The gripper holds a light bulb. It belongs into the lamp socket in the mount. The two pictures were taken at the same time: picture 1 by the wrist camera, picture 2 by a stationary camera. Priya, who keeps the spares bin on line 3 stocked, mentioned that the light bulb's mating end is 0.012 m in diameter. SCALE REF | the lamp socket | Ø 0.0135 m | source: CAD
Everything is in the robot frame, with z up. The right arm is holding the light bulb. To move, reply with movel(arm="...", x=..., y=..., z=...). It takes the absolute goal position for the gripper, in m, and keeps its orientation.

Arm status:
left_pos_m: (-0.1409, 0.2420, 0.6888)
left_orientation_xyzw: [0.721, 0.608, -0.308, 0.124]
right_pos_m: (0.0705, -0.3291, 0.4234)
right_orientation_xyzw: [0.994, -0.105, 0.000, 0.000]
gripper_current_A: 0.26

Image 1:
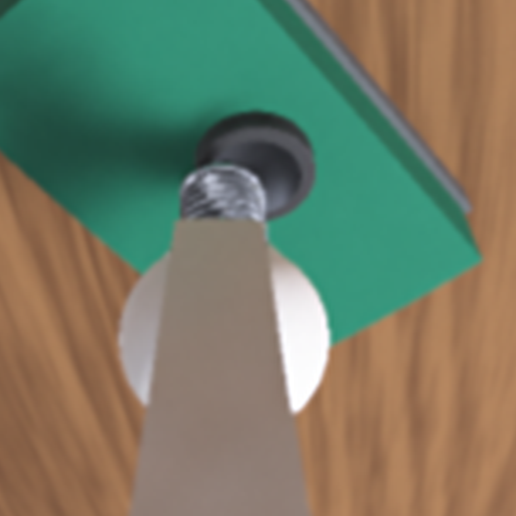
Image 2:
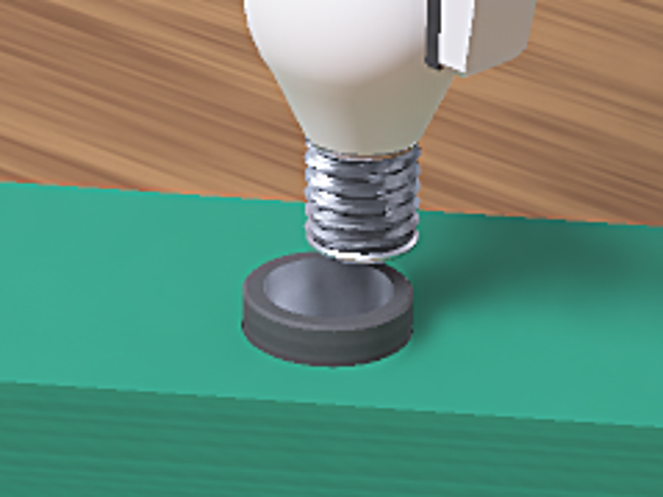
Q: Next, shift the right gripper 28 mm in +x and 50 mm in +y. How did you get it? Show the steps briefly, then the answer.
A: Now at (0.0705, -0.3291, 0.4234)
Move by (0.0280, 0.0500, 0.0000)
x: 0.0705 + 0.0280 = 0.0985
y: -0.3291 + 0.0500 = -0.2791
z: 0.4234 + 0.0000 = 0.4234
Answer: movel(arm="right", x=0.0985, y=-0.2791, z=0.4234)
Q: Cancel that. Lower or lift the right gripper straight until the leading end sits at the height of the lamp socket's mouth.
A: movel(arm="right", x=0.0705, y=-0.3291, z=0.4197)
